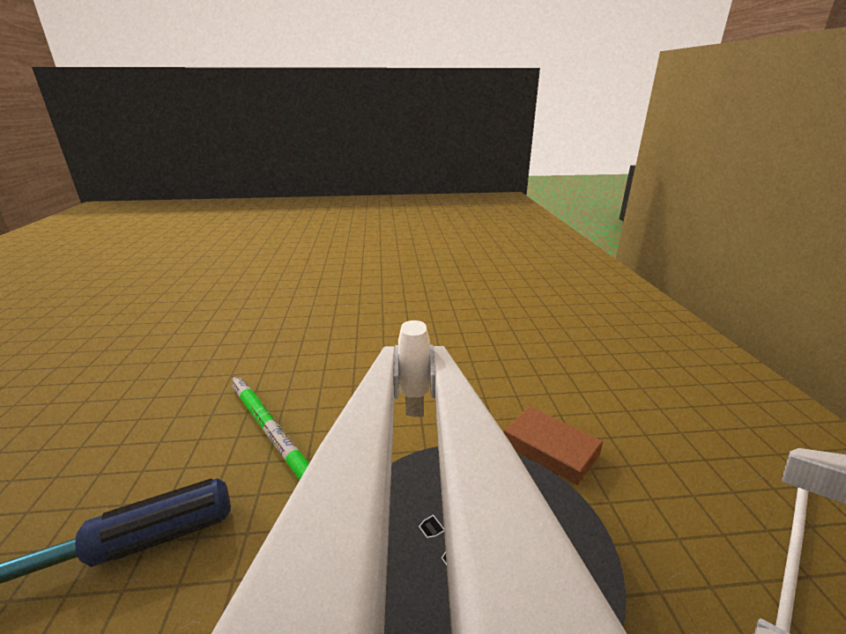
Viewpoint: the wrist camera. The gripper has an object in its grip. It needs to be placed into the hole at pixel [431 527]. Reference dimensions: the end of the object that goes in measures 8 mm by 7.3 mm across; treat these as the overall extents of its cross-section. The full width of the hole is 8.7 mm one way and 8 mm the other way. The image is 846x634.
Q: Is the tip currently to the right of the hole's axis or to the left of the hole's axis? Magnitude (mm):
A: 7 mm left
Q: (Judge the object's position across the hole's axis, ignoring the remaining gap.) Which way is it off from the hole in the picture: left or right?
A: Left
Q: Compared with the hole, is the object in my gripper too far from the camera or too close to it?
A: It's too far from the camera.
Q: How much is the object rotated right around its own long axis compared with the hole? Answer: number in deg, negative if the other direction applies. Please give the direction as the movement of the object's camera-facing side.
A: -31
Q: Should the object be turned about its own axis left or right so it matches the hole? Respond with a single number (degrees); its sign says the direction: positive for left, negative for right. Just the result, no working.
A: -31
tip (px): (414, 410)
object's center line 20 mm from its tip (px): (414, 370)
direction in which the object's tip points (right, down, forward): [0.00, 0.89, 0.46]
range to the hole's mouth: 21.5 cm
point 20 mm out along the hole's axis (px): (431, 495)
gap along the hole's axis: 55 mm
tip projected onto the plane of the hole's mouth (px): (416, 502)
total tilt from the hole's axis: 0 degrees
